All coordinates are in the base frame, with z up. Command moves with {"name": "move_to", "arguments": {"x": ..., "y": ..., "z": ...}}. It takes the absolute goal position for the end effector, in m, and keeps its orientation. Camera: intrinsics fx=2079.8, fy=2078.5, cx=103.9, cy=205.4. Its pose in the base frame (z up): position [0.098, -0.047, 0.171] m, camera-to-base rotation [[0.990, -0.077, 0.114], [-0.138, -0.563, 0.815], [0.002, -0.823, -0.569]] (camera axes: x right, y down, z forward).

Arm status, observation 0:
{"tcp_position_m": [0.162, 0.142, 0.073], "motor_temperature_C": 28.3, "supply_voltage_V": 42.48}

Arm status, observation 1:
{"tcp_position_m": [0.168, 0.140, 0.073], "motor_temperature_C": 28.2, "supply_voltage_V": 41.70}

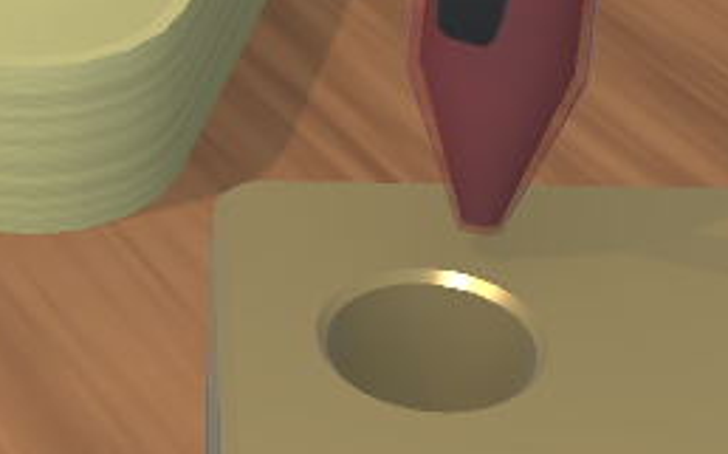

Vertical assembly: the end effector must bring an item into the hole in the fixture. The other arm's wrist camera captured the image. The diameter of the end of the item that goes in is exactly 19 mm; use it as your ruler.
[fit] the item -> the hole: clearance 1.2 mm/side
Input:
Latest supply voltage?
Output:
41.70 V
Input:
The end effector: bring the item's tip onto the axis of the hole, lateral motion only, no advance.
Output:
{"name": "move_to", "arguments": {"x": 0.159, "y": 0.126, "z": 0.073}}
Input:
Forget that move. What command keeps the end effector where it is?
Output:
{"name": "move_to", "arguments": {"x": 0.168, "y": 0.140, "z": 0.073}}
